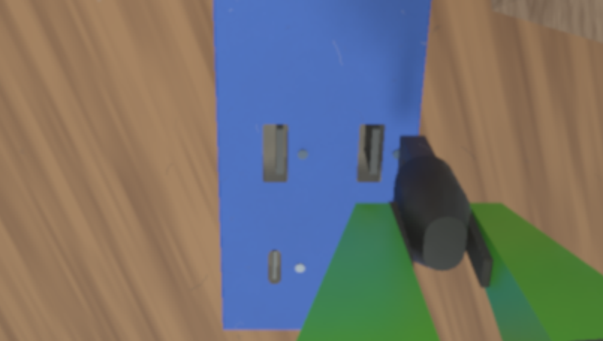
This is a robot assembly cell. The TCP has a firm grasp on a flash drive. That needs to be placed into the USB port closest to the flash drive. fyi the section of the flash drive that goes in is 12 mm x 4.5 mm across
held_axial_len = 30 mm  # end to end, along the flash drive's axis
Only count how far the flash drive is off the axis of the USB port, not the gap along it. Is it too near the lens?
Yes

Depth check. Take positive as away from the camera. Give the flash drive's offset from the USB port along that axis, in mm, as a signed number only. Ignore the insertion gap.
-0.9

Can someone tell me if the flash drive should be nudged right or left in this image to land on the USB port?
It should be nudged left.

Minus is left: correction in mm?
-6.2 mm

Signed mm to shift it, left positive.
6.2 mm

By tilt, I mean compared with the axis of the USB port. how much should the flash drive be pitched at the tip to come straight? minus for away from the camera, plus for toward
+3°

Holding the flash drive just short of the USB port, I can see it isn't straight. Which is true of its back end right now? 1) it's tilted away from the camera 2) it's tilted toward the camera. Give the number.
2

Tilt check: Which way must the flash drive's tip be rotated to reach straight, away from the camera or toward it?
The tip must be rotated 3° toward the camera.

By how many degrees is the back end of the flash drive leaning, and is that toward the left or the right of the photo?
2°, toward the right.
